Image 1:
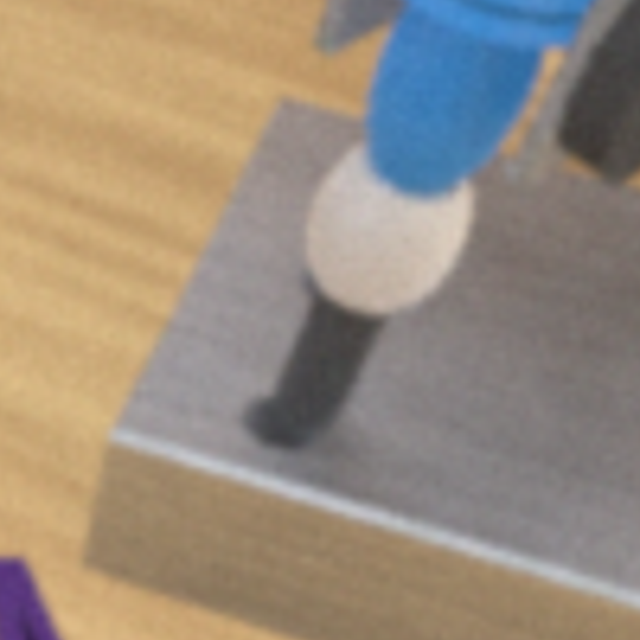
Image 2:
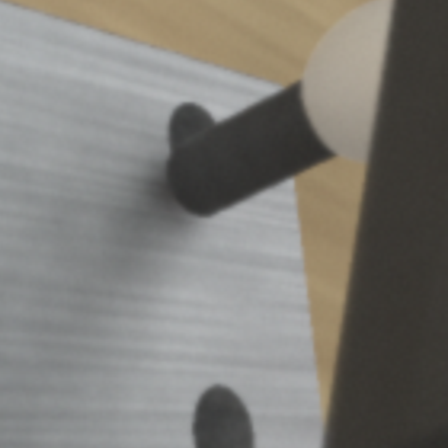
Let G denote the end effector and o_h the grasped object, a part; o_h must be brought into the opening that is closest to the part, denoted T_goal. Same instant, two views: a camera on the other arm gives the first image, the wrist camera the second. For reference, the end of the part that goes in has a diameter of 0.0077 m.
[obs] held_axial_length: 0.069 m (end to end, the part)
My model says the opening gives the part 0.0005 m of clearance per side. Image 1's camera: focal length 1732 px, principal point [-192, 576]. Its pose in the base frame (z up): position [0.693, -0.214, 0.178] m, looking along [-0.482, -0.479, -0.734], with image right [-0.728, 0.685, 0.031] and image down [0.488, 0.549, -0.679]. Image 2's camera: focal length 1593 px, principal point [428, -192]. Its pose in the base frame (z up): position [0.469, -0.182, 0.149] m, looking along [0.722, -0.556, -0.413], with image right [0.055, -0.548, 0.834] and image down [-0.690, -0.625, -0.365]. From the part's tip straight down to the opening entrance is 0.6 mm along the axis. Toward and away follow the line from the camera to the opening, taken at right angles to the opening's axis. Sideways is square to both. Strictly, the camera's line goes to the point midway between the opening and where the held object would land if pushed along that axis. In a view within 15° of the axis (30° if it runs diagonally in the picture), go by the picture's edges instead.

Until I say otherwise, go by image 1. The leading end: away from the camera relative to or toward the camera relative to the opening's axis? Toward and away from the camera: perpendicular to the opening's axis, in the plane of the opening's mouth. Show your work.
Image 1: leading end at [306, 402], opening at [281, 423]
Image 2: leading end at [194, 180], opening at [197, 145]
Let g be the gap along the axis, d the offset away from image 1's camera, and s the offset to the right in image 1
s ≈ 1.9 mm
In image 1 it looks 2.8 mm out along the axis: 0.77 g + 0.64 d = 2.8
In image 2 it looks 3.0 mm across the axis (down is positive): 0.95 d - 0.31 s = 3.0
Solving: g = 0.5 mm, d = 3.8 mm
Final answer: Away

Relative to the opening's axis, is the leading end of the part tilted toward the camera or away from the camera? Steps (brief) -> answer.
Leading end at [306, 402]
30 mm back along its center line: [403, 189]
If it were straight, that would be at [382, 167]
The difference has a component of 14.1 px toward the camera
At about 5.76 px/mm, that's 14.1 / 5.76 = 2.4 mm
Its tail end leans asin(2.4 / 30) = 5° that way, so its leading end points away from the camera
Final answer: Away

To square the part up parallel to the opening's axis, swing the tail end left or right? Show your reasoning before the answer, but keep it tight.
Leading end at [306, 402]
30 mm back along its center line: [403, 189]
If it were straight, that would be at [382, 167]
The difference has a component of 26.1 px right
At about 10.84 px/mm, that's 26.1 / 10.84 = 2.4 mm
Its tail end leans asin(2.4 / 30) = 5° that way, so its leading end points left
Final answer: Left

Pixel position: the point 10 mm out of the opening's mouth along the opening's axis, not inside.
[303, 351]

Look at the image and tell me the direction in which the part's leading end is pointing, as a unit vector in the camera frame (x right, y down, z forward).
[-0.07, 0.60, 0.80]

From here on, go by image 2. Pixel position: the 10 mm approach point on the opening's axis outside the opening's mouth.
[278, 116]

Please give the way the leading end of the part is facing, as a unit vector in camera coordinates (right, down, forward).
[-0.77, 0.46, 0.44]

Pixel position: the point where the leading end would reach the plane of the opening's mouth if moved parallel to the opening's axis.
[189, 181]

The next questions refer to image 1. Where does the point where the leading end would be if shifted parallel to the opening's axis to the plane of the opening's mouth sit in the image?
[305, 406]
